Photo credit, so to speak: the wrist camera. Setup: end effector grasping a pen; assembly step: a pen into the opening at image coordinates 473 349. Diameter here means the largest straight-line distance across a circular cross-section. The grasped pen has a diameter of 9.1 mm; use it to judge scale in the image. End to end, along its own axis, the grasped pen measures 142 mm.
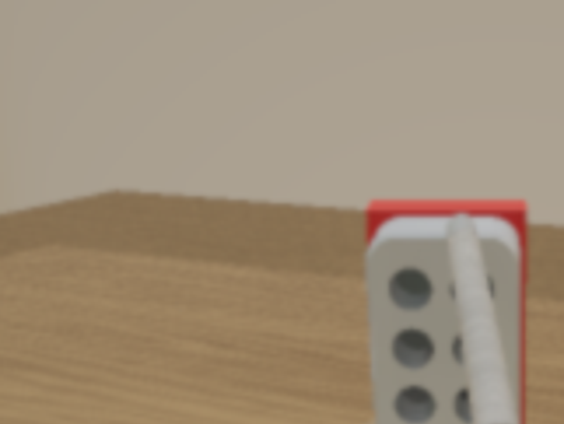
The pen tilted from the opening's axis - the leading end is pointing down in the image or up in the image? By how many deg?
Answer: up, 9°

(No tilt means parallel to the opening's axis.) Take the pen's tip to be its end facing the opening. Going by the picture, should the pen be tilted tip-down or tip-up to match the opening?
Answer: tip-down

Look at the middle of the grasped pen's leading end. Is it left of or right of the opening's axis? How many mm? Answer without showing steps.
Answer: left, 3.2 mm

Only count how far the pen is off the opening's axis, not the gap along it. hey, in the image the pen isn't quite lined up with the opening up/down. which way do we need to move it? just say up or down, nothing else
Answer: down

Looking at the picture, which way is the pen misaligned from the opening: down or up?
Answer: Up

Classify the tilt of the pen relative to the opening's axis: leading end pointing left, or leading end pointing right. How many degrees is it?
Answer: left, 6°

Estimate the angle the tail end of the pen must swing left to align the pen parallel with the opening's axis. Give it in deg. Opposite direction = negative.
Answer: 6
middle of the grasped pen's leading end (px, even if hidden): [460, 227]
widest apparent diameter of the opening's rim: 43 px
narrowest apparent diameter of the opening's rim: 41 px

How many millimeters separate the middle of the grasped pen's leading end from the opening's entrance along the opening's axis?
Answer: Unclear from this far: about 0 to 19 mm. A closer look would settle it.
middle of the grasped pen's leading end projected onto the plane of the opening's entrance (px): [461, 224]
